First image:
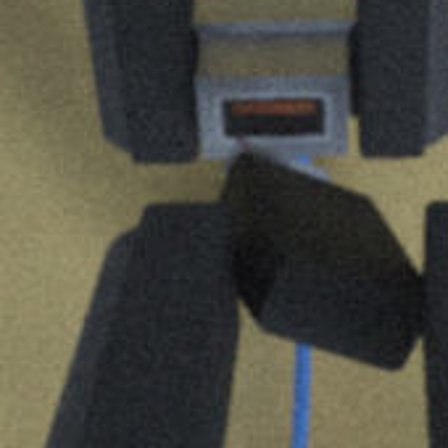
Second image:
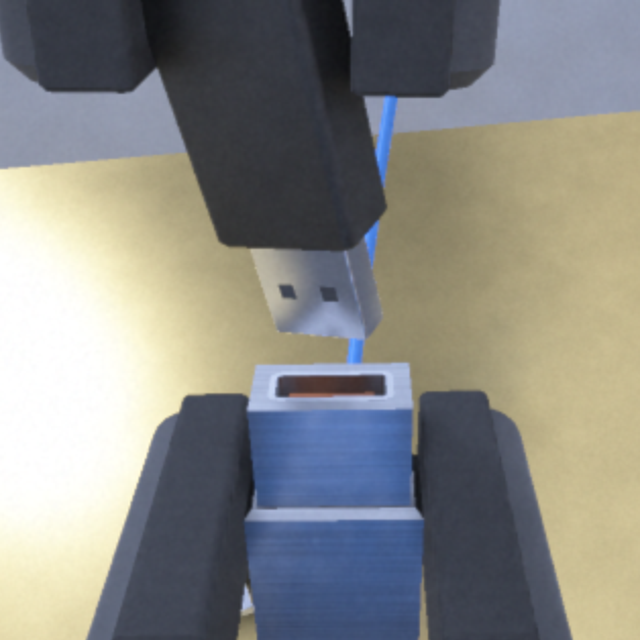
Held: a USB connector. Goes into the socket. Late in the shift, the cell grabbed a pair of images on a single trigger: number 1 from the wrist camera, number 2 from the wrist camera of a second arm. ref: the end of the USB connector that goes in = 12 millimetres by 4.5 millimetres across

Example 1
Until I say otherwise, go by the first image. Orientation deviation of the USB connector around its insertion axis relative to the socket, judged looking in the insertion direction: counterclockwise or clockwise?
clockwise

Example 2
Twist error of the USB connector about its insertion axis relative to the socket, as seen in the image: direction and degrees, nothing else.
clockwise 27°

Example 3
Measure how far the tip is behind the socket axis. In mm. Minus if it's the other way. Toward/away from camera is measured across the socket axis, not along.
4.3

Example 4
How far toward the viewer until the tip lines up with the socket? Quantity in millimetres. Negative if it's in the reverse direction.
4.3

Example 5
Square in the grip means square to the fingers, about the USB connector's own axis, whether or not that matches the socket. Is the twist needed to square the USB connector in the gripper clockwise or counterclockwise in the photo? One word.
counterclockwise

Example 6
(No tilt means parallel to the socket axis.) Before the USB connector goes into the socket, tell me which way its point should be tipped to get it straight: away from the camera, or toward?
Toward

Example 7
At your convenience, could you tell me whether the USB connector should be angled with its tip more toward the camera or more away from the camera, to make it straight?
Toward

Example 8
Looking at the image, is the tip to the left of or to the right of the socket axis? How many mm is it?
0.6 mm right

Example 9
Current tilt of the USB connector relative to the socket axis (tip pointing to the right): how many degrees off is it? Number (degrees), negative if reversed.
-11

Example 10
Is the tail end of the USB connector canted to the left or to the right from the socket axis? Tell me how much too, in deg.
11° right
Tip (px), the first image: (274, 170)
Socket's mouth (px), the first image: (273, 117)
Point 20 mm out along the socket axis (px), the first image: (267, 197)
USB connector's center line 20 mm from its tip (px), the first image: (307, 236)
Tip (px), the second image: (330, 325)
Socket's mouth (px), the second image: (331, 386)
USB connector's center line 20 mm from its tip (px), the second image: (281, 154)
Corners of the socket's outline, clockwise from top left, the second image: (277, 375), (386, 374), (387, 396), (274, 398)
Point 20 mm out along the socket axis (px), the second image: (324, 210)
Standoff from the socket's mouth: 5.3 mm
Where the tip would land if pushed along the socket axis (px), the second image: (331, 367)
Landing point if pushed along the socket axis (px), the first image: (276, 150)
